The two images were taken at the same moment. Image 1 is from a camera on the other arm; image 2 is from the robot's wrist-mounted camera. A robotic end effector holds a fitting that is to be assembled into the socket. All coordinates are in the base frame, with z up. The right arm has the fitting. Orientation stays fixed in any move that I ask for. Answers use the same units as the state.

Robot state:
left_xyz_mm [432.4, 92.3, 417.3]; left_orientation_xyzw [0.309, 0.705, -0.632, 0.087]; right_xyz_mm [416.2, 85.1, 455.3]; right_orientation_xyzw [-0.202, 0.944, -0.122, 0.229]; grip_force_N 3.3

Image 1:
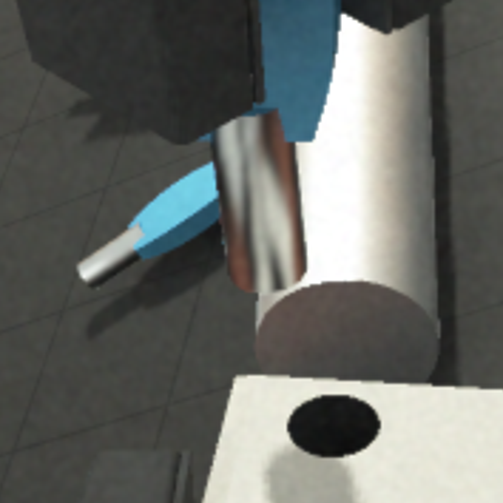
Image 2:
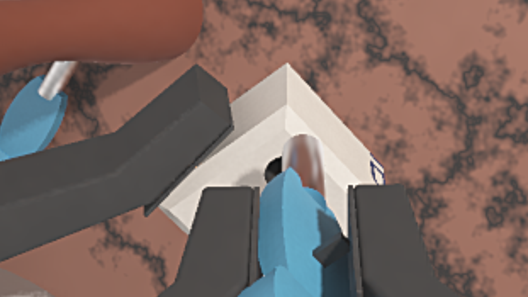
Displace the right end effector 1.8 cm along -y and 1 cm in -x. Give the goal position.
[406.2, 67.1, 455.3]
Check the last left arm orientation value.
[0.309, 0.705, -0.632, 0.087]
